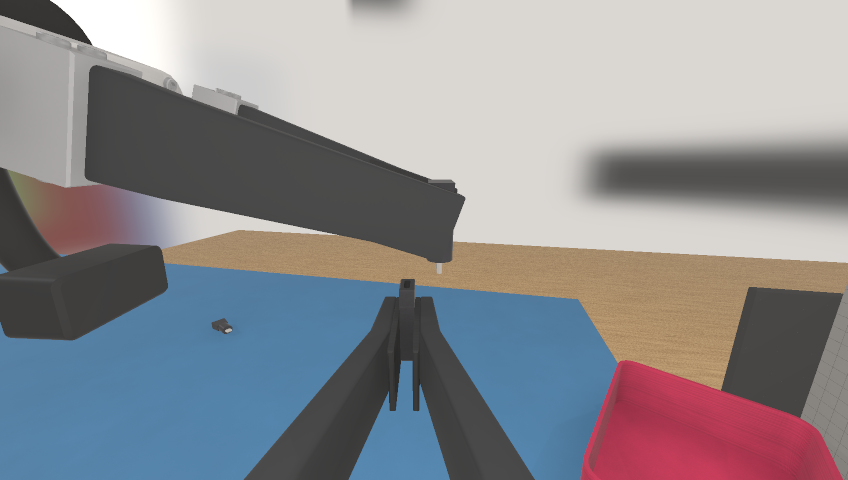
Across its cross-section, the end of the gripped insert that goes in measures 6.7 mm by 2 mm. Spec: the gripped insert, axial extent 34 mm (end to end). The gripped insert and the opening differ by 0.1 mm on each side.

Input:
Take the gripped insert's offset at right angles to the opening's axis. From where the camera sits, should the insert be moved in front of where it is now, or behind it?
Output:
in front
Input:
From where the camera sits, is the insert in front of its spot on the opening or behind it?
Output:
behind
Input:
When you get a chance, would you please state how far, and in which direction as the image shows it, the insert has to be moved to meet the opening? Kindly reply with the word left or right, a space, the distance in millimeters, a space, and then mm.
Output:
left 12 mm
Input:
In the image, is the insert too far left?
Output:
No
